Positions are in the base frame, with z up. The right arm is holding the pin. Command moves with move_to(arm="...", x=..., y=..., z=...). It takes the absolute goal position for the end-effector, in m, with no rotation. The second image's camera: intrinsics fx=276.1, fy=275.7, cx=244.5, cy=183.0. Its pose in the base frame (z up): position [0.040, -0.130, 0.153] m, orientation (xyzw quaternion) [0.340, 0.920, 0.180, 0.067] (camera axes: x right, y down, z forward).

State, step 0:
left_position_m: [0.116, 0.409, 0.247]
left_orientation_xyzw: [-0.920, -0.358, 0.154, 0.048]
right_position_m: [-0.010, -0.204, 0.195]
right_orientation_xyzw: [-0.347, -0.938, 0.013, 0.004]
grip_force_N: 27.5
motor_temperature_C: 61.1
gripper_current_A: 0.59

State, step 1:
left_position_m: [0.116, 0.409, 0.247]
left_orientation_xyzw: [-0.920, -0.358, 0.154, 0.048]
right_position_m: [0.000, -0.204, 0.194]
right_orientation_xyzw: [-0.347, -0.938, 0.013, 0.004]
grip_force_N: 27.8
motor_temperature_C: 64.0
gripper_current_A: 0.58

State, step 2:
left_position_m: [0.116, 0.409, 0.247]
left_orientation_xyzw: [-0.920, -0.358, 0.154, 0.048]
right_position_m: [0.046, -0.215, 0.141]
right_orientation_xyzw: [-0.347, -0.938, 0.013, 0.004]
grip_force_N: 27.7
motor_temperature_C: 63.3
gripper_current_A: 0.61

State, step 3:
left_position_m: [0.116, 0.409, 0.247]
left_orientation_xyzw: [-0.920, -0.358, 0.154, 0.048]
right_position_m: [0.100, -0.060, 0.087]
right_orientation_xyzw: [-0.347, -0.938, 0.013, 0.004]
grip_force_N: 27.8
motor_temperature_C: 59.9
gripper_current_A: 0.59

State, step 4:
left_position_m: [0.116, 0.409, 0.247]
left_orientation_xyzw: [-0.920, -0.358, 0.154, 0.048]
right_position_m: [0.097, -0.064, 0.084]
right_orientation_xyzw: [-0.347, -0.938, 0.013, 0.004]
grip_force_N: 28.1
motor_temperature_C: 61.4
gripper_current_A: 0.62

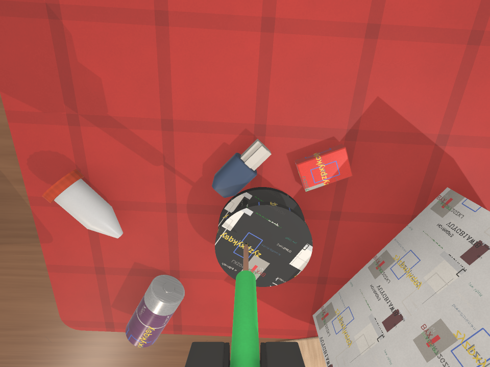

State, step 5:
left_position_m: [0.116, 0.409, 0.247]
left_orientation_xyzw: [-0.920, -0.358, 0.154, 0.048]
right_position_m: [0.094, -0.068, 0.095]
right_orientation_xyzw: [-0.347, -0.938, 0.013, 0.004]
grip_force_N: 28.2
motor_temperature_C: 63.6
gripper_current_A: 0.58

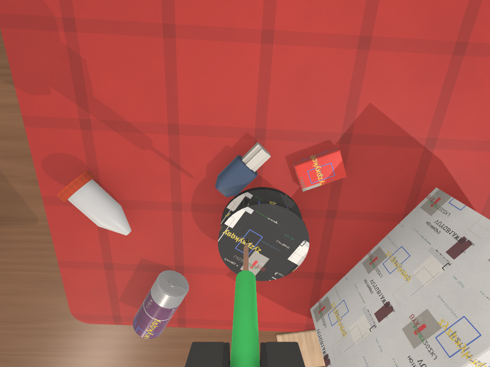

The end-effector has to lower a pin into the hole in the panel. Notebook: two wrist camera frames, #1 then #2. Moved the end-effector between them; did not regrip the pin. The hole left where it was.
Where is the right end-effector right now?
[0.094, -0.068, 0.095]

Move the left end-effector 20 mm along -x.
move_to(arm="left", x=0.096, y=0.409, z=0.247)

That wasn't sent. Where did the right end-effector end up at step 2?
[0.046, -0.215, 0.141]
